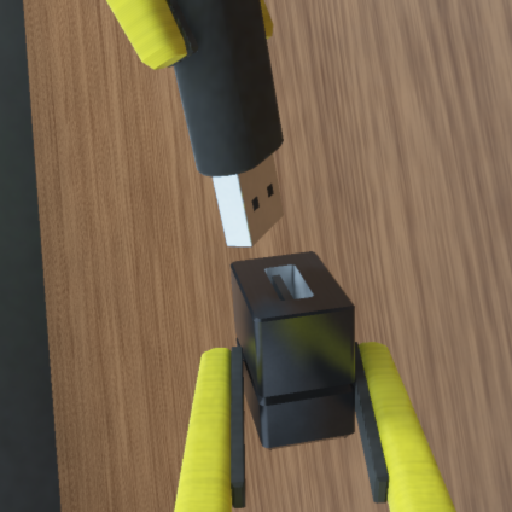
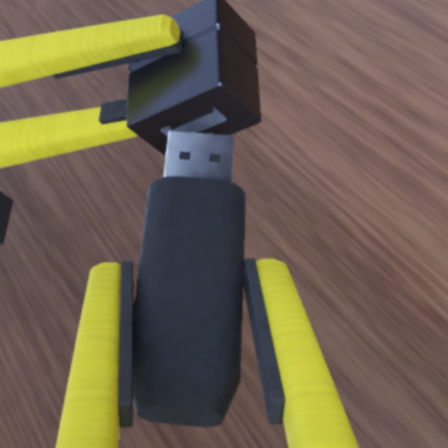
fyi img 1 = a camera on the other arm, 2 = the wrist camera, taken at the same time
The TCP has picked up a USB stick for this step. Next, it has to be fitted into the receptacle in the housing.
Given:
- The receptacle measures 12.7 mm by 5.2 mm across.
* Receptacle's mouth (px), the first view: (287, 281)
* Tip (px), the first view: (256, 231)
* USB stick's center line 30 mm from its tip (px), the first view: (217, 33)
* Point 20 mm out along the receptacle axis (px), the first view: (282, 156)
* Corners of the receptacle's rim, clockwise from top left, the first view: (263, 268), (294, 264), (314, 296), (280, 301)
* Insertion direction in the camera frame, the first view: [0.06, 0.90, 0.43]
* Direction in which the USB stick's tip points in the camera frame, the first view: [0.19, 0.88, 0.44]
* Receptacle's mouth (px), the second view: (193, 124)
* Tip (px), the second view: (200, 140)
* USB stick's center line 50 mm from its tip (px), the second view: (180, 402)
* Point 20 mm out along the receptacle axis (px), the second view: (194, 214)
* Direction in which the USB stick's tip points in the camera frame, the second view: [0.10, -0.82, 0.57]
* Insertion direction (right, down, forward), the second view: [0.02, -0.87, 0.49]
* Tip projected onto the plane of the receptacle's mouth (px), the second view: (200, 107)
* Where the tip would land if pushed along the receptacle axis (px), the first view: (259, 274)
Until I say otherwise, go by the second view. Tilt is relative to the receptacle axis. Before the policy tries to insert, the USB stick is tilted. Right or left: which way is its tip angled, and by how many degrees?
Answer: Right, 4 degrees
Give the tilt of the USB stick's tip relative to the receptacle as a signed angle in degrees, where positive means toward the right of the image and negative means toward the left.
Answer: +4°
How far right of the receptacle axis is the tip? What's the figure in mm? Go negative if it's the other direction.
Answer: +1
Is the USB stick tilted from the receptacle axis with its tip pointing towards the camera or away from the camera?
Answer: Away
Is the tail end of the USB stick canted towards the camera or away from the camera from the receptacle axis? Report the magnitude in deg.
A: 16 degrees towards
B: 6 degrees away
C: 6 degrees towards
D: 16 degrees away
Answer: C
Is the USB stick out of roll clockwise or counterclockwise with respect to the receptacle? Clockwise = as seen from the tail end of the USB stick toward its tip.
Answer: Clockwise
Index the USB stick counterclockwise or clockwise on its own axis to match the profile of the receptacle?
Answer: Counterclockwise
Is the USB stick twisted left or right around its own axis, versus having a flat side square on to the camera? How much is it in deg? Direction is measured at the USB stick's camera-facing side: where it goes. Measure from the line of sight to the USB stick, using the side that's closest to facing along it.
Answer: 0 degrees
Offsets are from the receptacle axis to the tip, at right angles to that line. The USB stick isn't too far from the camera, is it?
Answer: No, it isn't.
